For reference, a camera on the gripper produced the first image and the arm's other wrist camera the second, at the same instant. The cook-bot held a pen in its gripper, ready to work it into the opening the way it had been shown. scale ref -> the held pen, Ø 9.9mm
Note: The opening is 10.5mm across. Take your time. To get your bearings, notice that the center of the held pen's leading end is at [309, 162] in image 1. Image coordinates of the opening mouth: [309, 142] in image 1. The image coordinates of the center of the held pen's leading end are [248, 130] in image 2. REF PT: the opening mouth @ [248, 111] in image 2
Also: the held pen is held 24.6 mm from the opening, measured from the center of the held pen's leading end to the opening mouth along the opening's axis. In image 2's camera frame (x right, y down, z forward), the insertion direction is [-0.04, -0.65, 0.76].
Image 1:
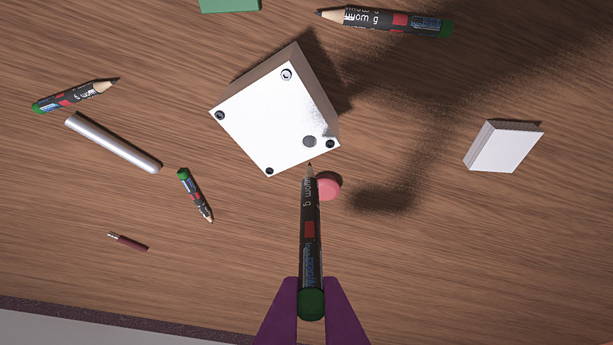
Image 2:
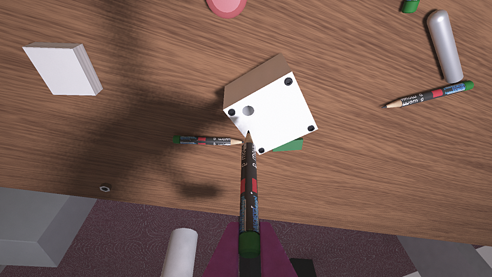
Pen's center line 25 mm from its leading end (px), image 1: [309, 191]
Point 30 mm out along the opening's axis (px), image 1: [307, 170]
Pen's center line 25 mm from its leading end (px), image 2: [248, 153]
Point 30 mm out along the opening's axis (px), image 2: [250, 133]
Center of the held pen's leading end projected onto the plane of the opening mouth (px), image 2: [246, 113]
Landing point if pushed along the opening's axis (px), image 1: [311, 140]
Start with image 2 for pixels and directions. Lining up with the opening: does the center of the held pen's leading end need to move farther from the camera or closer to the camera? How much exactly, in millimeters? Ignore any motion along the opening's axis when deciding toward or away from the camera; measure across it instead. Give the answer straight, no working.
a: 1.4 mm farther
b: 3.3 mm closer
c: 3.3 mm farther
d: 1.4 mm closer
d
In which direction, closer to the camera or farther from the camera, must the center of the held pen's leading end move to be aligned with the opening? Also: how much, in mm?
1.4 mm closer
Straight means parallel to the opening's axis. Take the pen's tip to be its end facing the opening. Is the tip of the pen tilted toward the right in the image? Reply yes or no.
yes
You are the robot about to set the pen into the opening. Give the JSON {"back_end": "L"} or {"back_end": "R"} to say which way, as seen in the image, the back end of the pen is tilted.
{"back_end": "L"}
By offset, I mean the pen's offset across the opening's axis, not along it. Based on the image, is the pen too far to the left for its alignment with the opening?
Yes
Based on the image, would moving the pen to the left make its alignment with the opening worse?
Yes
